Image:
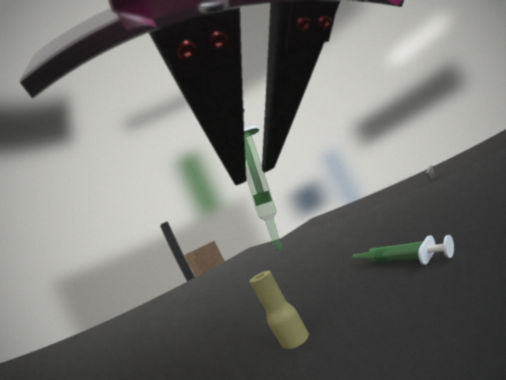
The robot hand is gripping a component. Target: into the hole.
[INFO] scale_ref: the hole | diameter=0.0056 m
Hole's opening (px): (259, 276)
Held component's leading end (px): (278, 249)
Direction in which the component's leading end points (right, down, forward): [0.30, 0.95, -0.07]
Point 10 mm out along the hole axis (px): (250, 259)
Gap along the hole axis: 6.7 mm
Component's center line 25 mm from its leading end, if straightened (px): (257, 208)
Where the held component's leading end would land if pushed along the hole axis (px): (283, 259)
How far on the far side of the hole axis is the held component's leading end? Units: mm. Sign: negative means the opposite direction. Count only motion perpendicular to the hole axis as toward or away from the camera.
9.4
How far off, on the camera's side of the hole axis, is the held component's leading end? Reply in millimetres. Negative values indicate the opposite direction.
-9.4
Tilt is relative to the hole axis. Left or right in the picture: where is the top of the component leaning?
Right
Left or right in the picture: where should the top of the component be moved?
Left
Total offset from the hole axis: 18.2 mm
